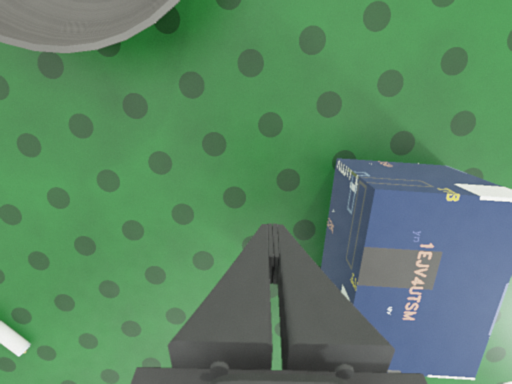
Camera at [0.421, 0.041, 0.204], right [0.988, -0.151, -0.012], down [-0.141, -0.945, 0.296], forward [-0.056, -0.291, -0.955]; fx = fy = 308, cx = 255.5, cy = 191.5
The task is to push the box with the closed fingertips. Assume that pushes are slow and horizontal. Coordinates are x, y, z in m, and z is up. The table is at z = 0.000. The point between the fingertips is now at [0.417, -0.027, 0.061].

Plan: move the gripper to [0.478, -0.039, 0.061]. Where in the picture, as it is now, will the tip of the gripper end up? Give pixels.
[391, 242]

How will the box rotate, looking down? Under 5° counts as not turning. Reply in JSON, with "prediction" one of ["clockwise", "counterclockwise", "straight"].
{"prediction": "clockwise"}

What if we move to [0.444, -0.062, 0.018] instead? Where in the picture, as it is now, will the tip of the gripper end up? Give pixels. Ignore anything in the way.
[315, 249]

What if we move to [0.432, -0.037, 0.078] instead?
[306, 267]
